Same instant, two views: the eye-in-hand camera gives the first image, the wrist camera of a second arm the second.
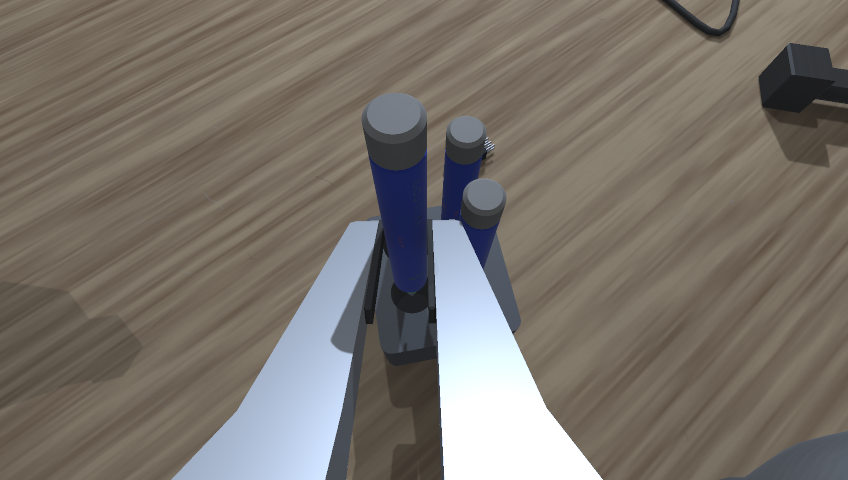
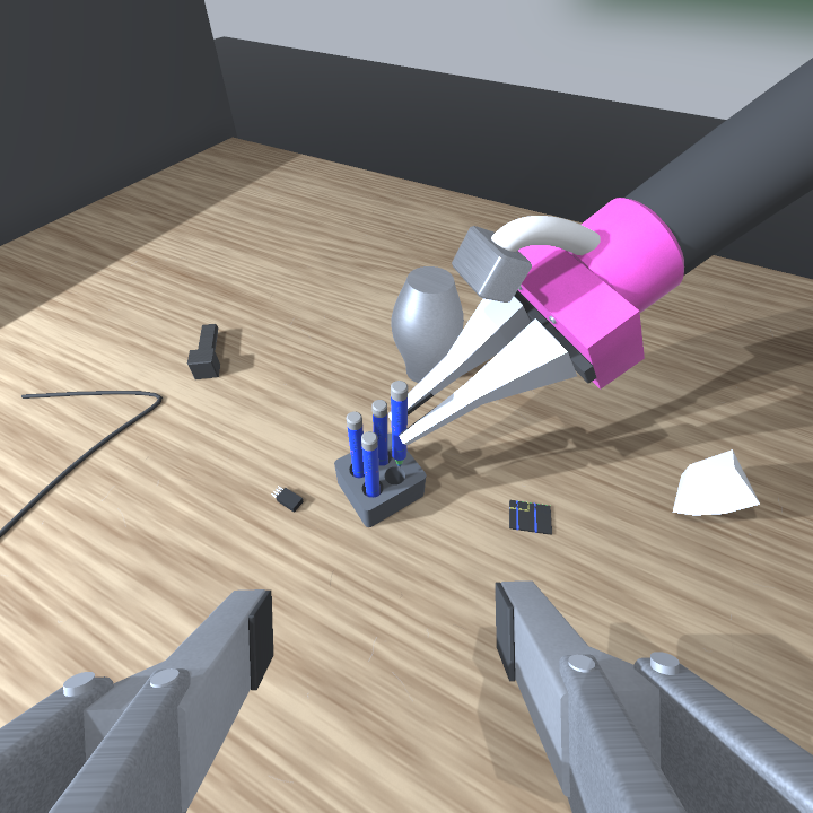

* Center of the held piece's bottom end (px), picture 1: (411, 294)
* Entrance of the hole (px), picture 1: (412, 292)
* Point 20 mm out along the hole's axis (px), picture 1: (410, 273)
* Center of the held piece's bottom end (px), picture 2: (399, 467)
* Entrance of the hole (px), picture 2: (395, 475)
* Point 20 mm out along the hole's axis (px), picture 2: (395, 461)
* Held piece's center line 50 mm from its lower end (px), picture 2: (399, 427)
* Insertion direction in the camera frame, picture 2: [-0.02, 0.64, 0.76]
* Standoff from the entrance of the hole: 8.6 mm
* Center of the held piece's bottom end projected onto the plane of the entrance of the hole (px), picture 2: (399, 473)
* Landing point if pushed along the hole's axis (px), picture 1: (412, 301)
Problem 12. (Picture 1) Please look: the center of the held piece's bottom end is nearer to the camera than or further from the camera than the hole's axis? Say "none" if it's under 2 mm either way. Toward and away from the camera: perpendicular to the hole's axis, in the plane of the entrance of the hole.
Nearer
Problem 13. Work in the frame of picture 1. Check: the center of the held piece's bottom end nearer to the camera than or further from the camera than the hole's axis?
Nearer
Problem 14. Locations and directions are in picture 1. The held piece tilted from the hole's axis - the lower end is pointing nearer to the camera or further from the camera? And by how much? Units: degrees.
Nearer, 1°
